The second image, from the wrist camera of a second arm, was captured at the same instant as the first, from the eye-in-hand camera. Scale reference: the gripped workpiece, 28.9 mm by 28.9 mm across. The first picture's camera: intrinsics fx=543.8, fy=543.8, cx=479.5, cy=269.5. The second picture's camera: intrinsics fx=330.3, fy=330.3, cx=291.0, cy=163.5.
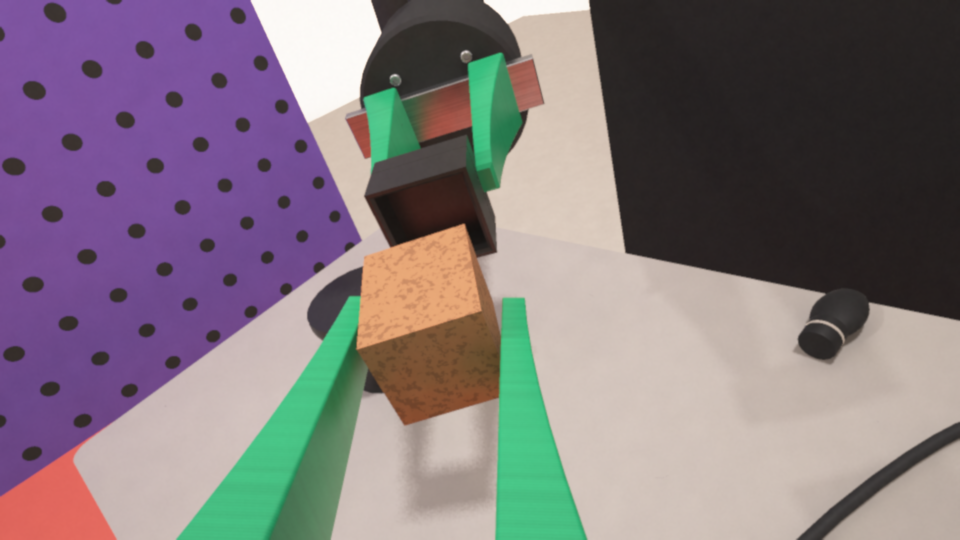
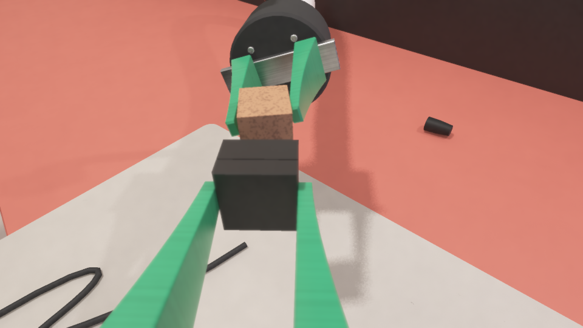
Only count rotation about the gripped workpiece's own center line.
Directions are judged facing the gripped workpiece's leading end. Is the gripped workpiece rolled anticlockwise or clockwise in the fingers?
Clockwise
